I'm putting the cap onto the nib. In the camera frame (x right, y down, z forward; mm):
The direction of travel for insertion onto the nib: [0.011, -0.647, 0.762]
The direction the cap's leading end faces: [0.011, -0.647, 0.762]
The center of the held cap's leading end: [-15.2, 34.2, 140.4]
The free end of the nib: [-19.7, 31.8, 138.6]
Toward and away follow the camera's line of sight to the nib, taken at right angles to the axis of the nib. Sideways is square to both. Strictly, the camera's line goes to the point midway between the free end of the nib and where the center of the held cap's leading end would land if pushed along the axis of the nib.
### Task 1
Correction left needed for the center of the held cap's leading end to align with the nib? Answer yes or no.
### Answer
yes
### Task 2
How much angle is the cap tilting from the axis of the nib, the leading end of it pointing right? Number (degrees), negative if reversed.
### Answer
0
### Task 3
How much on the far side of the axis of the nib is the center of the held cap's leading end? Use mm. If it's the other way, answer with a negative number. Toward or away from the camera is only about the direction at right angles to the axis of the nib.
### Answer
2.2
